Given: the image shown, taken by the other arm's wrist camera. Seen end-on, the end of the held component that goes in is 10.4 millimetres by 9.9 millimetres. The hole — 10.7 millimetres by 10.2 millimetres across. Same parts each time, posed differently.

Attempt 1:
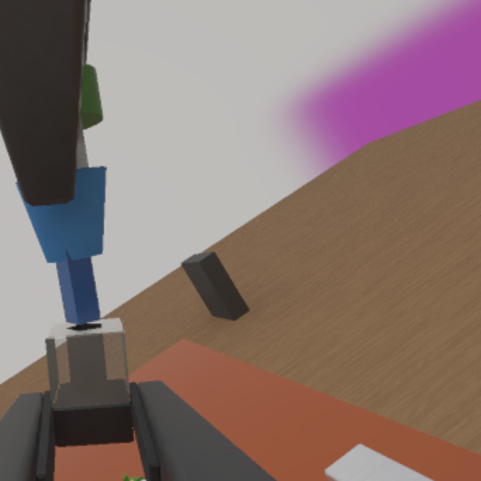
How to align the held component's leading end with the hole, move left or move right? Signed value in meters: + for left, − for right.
0.000
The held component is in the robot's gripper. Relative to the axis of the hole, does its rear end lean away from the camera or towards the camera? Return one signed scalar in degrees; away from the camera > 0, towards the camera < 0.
-3.2
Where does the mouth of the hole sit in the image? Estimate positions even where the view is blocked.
(85, 326)
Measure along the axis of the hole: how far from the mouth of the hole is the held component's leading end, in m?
0.002 m

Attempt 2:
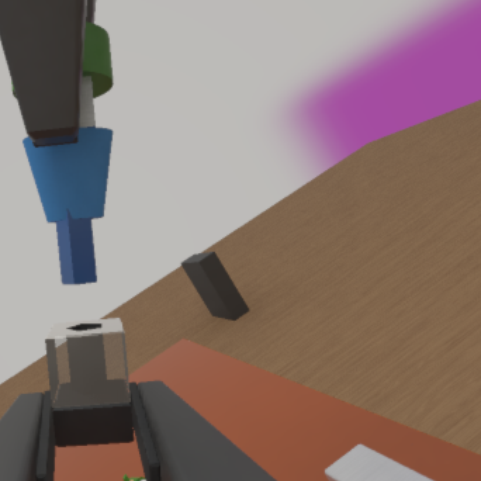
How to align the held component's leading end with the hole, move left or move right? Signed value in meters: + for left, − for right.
0.000
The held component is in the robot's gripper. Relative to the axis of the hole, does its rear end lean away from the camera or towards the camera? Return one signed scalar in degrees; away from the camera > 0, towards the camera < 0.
0.0
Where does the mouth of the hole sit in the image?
(85, 326)
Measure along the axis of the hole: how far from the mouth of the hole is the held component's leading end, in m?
0.012 m

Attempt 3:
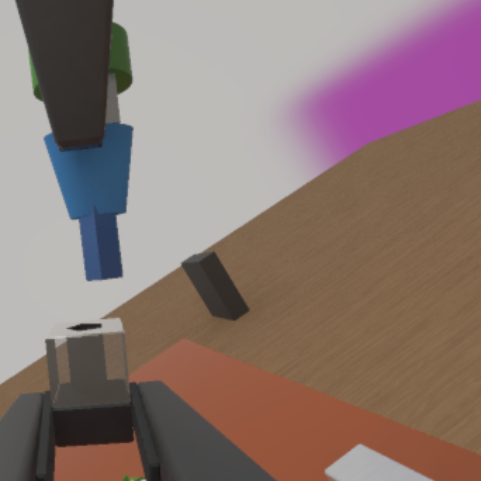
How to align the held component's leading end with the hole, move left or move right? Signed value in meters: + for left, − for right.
0.007
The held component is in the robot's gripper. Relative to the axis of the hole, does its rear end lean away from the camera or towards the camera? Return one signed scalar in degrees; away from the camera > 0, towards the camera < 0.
2.1
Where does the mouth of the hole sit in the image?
(85, 326)
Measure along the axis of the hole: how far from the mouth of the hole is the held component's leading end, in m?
0.013 m

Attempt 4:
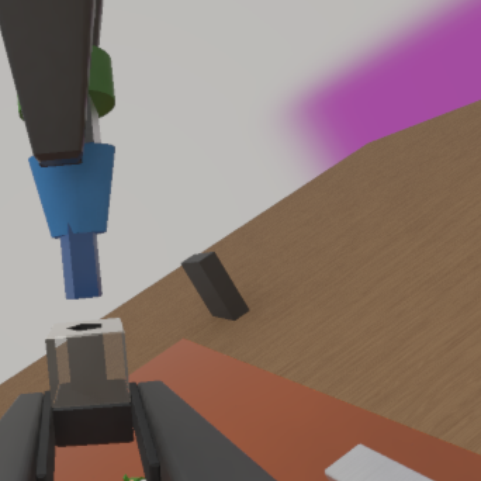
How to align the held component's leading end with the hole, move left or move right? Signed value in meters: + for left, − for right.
0.001
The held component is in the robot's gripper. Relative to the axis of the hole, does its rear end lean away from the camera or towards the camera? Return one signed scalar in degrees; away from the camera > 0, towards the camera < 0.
5.2
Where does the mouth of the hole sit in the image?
(85, 326)
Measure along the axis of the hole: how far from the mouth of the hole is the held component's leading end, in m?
0.008 m

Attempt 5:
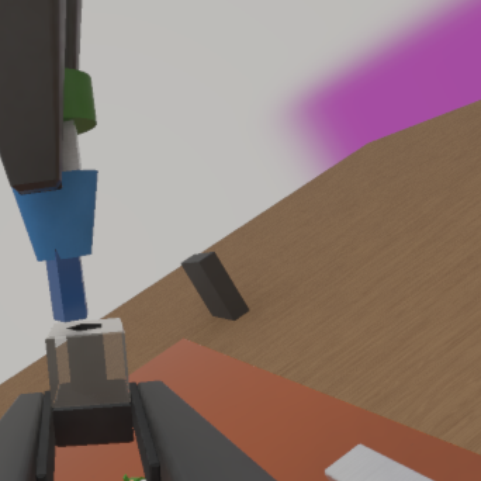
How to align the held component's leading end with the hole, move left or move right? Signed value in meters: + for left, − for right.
-0.003
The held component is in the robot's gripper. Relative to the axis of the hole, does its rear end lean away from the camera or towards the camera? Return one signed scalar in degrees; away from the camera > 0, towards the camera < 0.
-1.8
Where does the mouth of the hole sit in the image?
(85, 326)
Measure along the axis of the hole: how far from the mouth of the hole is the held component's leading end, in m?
0.002 m

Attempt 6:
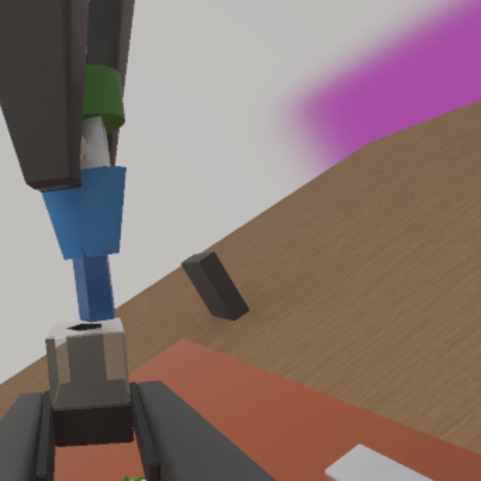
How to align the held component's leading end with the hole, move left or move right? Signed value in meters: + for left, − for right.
0.004
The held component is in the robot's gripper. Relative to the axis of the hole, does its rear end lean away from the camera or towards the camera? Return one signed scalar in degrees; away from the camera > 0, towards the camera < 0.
1.0
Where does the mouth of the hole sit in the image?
(85, 326)
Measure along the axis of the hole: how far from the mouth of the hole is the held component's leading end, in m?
0.002 m

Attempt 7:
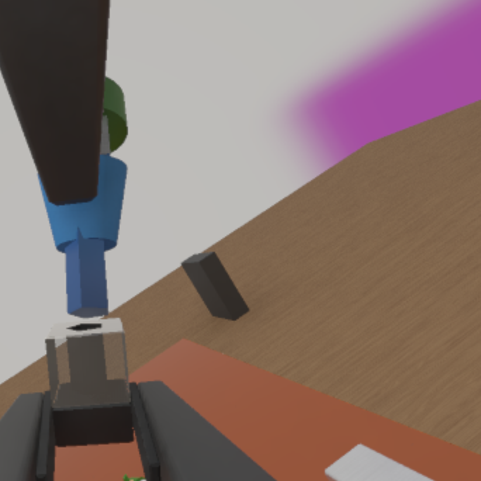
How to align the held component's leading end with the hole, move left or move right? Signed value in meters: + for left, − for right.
0.001
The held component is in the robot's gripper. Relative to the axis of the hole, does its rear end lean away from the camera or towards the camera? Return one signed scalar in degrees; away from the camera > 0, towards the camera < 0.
25.7
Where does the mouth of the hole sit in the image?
(85, 326)
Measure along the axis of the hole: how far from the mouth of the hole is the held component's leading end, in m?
0.006 m
